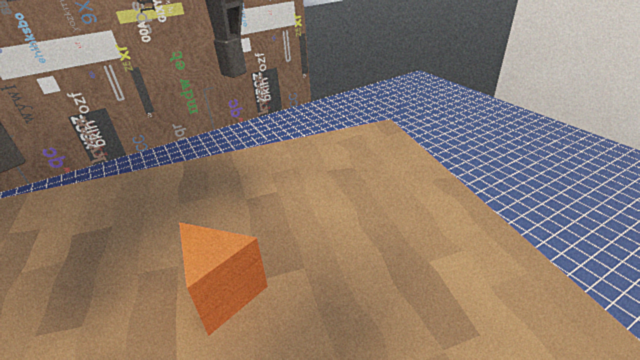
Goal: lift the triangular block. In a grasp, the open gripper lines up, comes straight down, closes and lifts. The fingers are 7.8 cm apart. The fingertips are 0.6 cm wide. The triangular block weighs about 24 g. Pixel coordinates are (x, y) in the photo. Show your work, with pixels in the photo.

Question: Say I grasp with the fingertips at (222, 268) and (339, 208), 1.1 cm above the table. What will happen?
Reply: Way in: a finger hits the triangular block at (206, 230).
Answer: A finger hits the triangular block on the way in.
